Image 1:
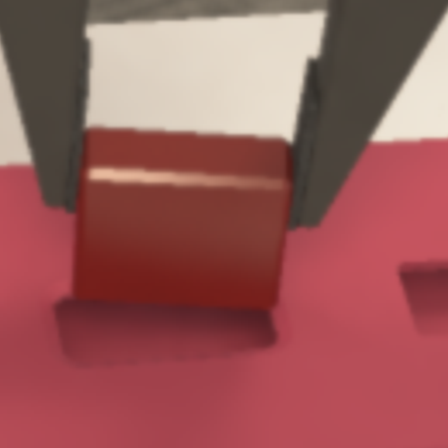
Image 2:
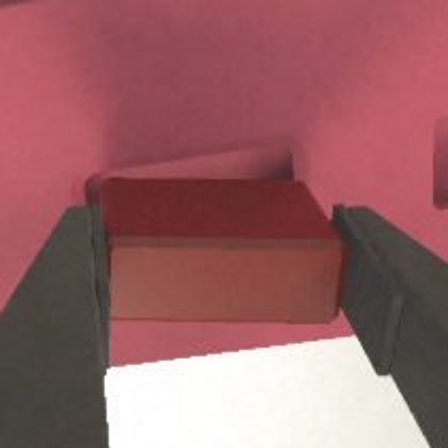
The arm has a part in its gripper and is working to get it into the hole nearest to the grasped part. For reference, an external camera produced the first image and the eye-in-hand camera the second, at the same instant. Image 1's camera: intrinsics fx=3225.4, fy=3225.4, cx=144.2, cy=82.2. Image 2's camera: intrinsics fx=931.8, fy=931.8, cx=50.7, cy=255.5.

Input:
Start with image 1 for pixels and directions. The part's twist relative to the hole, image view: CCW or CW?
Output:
CW

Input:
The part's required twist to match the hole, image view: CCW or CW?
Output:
CCW

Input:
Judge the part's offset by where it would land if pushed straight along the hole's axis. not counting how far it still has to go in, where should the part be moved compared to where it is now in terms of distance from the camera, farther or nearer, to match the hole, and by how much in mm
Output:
nearer, 0.9 mm

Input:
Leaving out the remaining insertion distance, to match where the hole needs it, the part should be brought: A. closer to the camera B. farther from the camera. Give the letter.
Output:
A

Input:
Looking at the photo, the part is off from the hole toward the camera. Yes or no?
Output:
No

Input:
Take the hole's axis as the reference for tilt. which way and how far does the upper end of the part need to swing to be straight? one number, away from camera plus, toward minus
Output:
-5°
